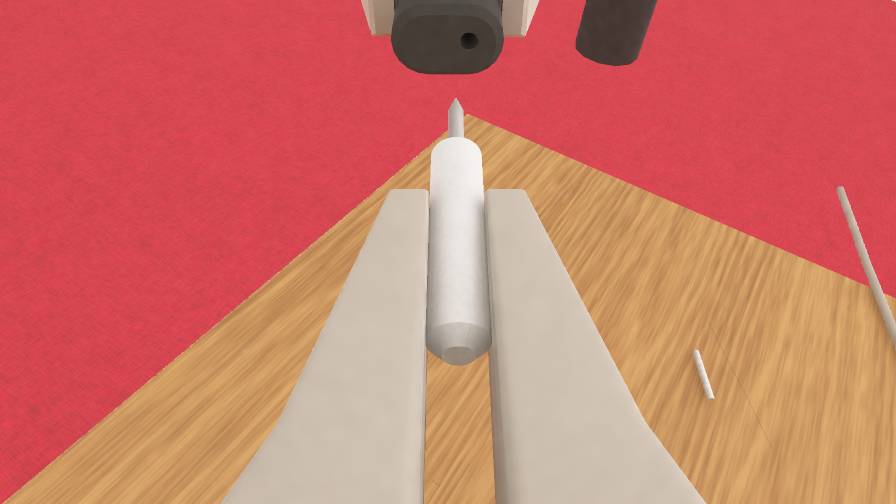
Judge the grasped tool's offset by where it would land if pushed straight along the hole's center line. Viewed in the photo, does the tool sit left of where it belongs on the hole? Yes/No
Yes

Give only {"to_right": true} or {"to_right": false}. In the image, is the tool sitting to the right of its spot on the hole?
{"to_right": false}

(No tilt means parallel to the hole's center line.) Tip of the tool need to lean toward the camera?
No
